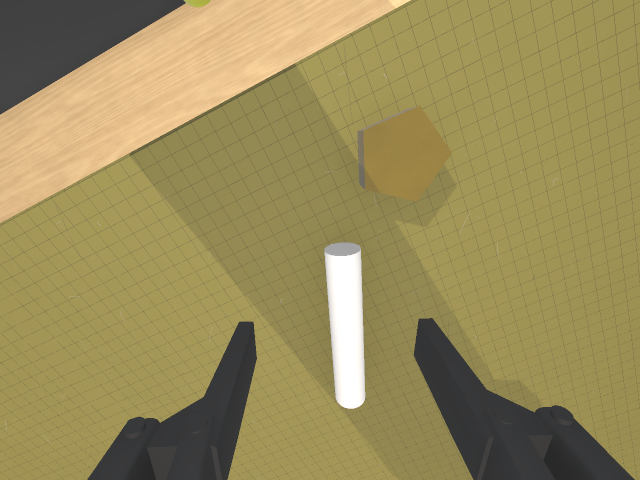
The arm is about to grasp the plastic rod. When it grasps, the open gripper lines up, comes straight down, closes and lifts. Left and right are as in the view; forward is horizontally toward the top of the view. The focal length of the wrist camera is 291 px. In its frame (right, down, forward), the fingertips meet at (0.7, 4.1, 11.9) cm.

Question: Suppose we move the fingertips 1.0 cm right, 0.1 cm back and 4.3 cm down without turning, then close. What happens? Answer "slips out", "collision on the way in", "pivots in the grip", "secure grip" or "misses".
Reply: misses
